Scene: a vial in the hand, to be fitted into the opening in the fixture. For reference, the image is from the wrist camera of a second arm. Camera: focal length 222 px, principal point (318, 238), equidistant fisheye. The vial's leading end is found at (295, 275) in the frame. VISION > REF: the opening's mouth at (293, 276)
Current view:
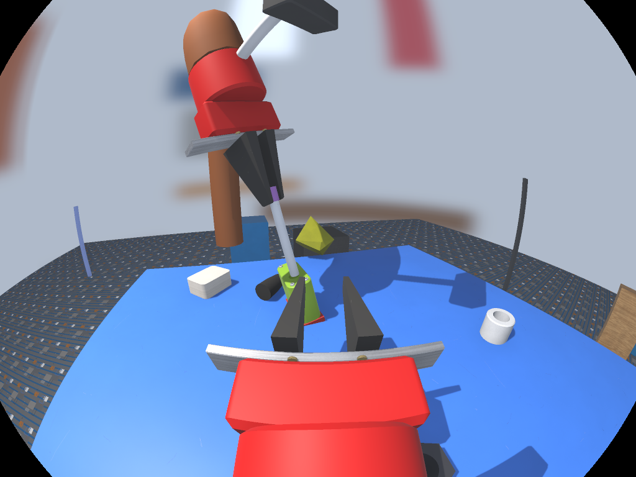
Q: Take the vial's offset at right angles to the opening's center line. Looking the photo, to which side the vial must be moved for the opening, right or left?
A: Left
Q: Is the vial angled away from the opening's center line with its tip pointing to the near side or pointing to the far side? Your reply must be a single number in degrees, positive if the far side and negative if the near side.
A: -8.6
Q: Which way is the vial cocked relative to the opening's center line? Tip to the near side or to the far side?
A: near side
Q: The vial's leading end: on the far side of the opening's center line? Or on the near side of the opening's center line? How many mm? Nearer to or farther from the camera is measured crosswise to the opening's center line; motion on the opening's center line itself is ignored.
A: Hard to tell from this view: probably between 7 mm to the near side and 3 mm to the far side. A closer look or another angle would help.
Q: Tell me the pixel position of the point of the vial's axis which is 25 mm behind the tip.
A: (288, 252)
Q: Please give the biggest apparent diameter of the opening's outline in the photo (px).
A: 11
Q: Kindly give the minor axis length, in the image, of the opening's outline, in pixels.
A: 5
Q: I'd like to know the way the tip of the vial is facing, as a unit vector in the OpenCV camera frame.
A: [0.24, 0.95, 0.21]
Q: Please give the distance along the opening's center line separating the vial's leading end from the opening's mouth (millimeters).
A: 2
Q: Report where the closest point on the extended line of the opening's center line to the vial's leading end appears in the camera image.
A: (293, 274)
